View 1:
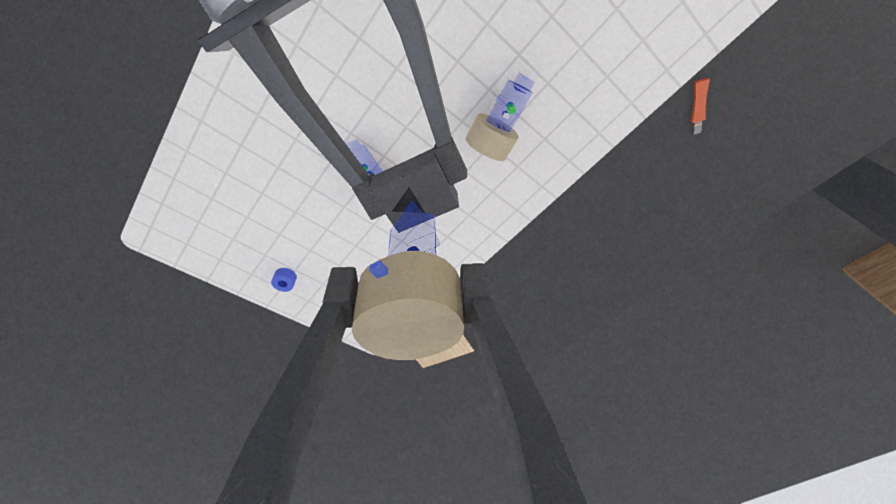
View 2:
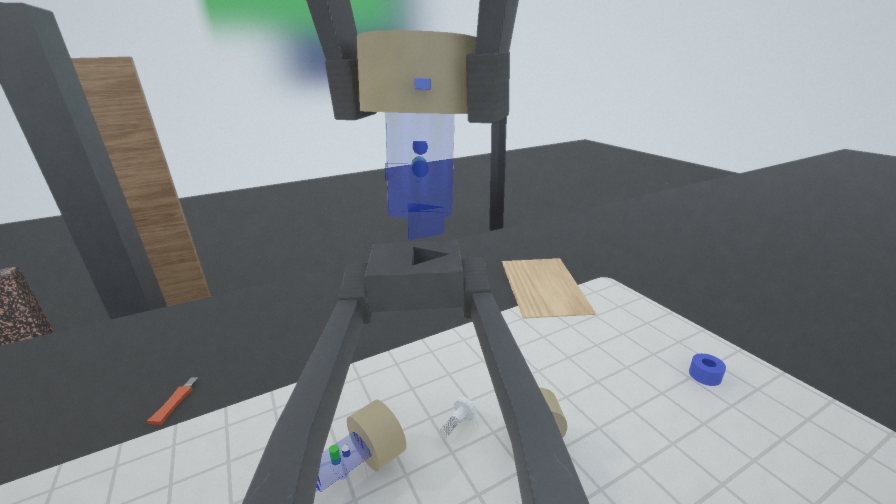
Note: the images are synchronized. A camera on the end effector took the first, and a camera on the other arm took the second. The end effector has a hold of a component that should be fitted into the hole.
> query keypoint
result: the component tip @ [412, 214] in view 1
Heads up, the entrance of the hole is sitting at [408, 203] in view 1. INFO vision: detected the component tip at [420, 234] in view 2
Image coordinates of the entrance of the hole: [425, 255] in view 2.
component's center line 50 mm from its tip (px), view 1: [409, 292]
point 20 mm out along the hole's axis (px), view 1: [407, 226]
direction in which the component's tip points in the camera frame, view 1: [-0.04, -0.71, 0.70]
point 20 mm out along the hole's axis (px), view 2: [422, 207]
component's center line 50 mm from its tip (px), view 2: [420, 100]
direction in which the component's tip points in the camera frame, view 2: [-0.02, 0.94, 0.34]
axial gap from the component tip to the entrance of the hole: 8.5 mm
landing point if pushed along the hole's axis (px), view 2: [421, 253]
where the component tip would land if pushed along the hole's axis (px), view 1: [412, 205]
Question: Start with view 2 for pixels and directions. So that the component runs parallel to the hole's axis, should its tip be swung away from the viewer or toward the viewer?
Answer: away
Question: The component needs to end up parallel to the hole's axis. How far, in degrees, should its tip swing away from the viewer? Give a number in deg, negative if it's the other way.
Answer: 5
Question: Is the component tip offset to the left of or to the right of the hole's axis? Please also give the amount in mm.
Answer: left, 1.5 mm
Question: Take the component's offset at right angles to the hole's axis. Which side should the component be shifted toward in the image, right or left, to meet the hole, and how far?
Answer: Right, 1.5 mm
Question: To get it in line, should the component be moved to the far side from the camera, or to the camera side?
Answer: To the camera side, 1.8 mm.
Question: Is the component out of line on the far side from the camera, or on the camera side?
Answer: On the far side from the camera, 1.8 mm.
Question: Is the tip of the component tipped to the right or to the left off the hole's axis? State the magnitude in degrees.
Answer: left, 3 degrees
